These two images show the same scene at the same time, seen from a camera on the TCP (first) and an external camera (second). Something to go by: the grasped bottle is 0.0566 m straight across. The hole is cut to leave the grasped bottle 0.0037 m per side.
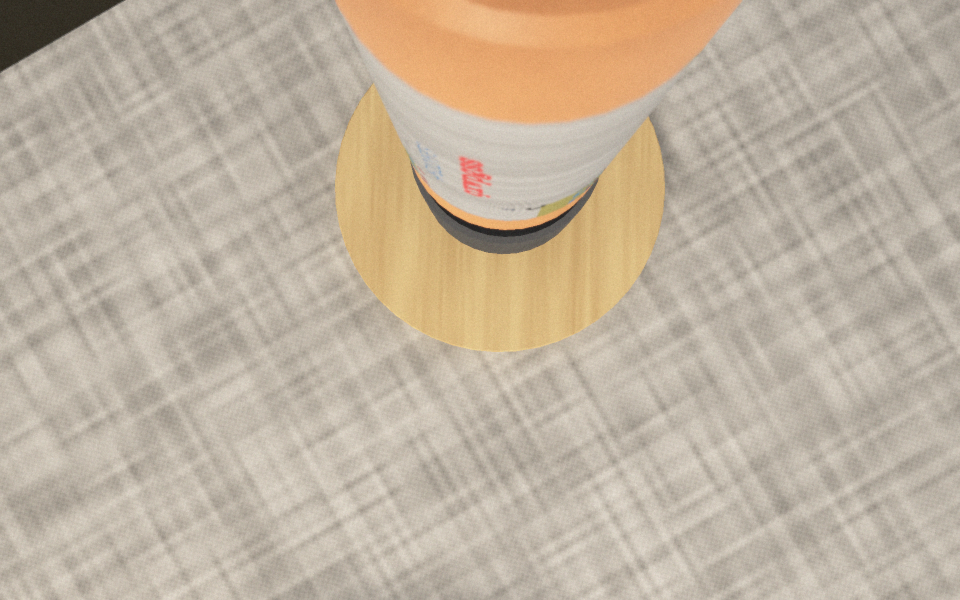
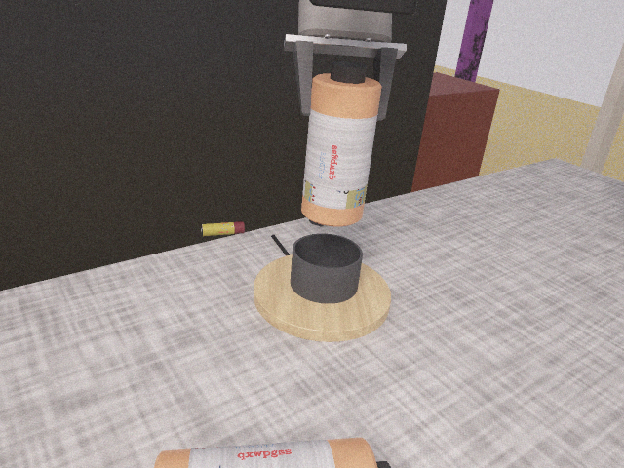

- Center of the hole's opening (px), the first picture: [506, 146]
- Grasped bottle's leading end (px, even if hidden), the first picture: [506, 131]
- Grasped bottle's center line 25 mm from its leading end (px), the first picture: [510, 100]
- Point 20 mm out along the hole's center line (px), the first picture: [508, 129]
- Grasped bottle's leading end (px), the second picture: [331, 213]
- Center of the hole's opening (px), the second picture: [327, 250]
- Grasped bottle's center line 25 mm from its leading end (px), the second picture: [334, 188]
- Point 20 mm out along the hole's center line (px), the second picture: [329, 232]
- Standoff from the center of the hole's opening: 43 mm
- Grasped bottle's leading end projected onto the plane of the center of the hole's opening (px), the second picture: [327, 254]
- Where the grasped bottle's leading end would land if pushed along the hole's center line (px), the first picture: [503, 167]

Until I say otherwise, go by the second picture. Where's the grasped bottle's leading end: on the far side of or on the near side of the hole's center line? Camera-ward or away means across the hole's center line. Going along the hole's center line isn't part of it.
Near side

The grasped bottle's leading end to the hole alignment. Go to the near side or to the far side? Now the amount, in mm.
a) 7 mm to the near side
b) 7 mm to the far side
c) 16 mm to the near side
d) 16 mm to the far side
b

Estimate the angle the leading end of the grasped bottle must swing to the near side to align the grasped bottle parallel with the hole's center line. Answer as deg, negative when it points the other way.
-0.5

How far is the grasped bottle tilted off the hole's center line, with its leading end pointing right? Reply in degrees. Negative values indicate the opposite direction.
-0.4

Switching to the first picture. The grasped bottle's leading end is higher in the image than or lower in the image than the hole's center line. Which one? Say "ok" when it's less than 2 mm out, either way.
Lower
